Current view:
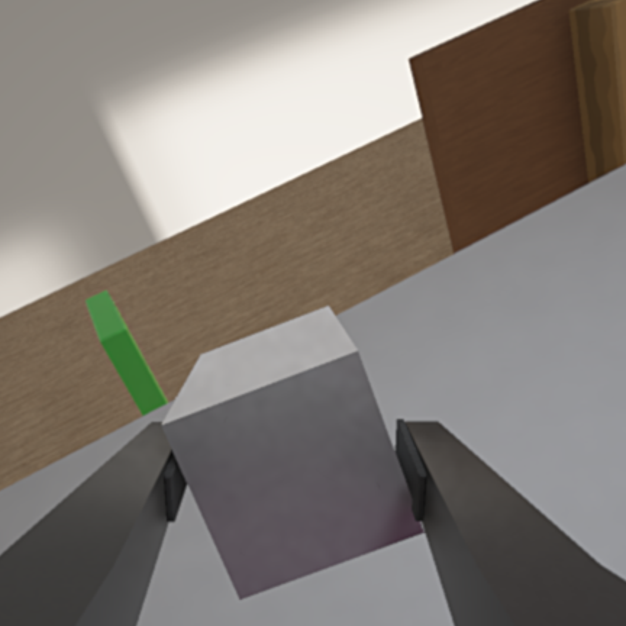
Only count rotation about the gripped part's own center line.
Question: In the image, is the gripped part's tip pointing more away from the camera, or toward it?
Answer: Away

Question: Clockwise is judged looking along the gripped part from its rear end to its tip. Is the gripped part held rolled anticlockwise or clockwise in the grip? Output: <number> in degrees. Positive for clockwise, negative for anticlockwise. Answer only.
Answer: -20.8

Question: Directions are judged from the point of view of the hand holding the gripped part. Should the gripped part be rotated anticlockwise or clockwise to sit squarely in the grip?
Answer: Clockwise

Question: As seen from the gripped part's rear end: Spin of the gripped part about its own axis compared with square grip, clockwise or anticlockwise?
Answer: Anticlockwise

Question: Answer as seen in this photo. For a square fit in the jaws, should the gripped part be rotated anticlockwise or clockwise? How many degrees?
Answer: Clockwise, 20.8 degrees
